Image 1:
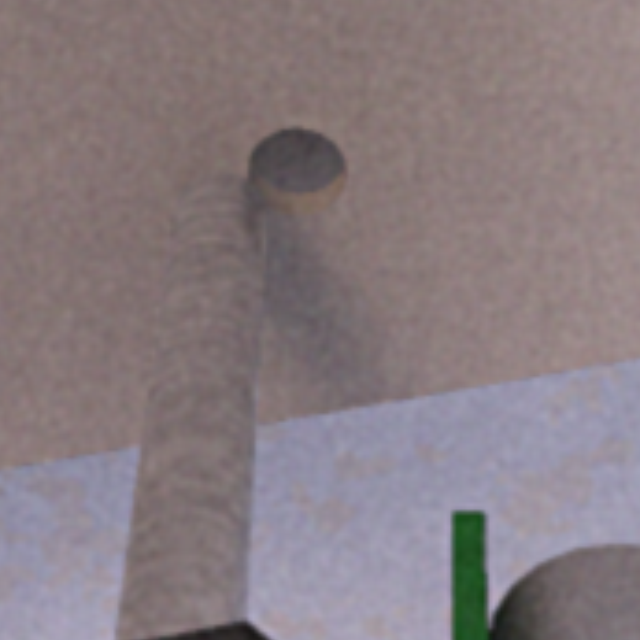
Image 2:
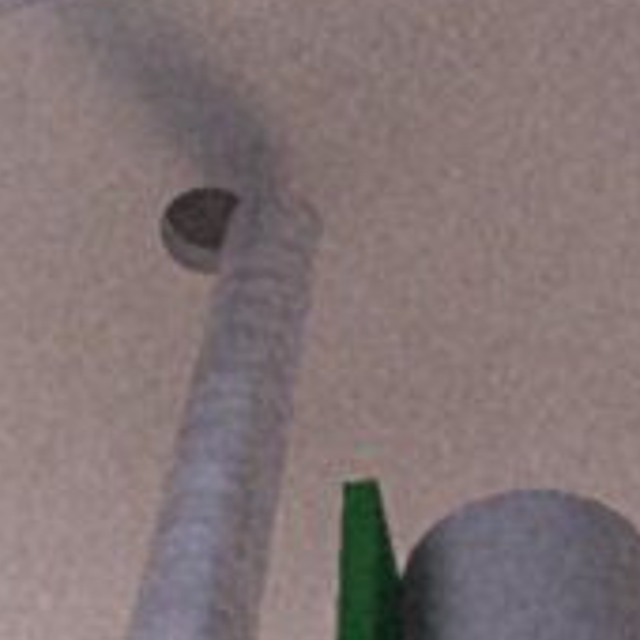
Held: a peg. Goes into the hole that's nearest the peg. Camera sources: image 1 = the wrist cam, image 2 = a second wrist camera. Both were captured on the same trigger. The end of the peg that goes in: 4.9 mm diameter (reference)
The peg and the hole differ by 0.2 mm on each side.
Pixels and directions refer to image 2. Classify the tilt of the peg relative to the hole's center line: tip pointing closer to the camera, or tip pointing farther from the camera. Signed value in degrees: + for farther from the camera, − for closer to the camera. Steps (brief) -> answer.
Tip at (277,225)
20 mm back along its center line: (226,472)
If it were straight, that would be at (244,469)
The difference has a component of 5.8 px farther from the camera
At about 19.36 px/mm, that's 5.8 / 19.36 = 0.3 mm
Its tail end leans asin(0.3 / 20) = 1° that way, so its tip points closer to the camera
Final answer: -1
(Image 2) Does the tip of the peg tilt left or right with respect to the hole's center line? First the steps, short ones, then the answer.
Tip at (277,225)
20 mm back along its center line: (226,472)
If it were straight, that would be at (244,469)
The difference has a component of 18.1 px left
At about 23.81 px/mm, that's 18.1 / 23.81 = 0.8 mm
Its tail end leans asin(0.8 / 20) = 2° that way, so its tip points right
Final answer: right
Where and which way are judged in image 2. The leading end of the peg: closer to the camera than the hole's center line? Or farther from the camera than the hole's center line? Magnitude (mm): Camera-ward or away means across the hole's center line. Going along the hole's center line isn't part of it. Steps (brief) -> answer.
Image 2: tip at (277,225), hole at (210,231)
Image 1: tip at (220,206), hole at (297,172)
Let g be the gap along the axis, d the offset away from image 2's camera, and s the offset to the right in image 2
s ≈ 3.4 mm
In image 2 it looks -0.9 mm out along the axis: 0.52 g + 0.85 d - 0.03 s = -0.9
In image 1 it looks 2.1 mm out along the axis: 0.49 g - 0.85 d - 0.19 s = 2.1
Solving: g = 1.9 mm, d = -2.1 mm
Final answer: closer, 2.1 mm
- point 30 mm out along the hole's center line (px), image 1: (256,550)
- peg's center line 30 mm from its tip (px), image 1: (184,601)
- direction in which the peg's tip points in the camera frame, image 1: [-0.06, -0.41, 0.91]
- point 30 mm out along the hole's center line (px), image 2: (134,630)
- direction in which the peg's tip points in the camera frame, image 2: [0.05, -0.42, 0.90]
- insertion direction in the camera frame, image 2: [0.01, -0.42, 0.91]
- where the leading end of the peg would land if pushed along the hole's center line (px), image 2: (280,206)
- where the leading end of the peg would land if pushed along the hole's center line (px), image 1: (223,187)
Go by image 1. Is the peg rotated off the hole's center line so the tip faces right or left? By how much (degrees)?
left, 2 degrees
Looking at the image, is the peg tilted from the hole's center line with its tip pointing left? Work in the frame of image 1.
yes
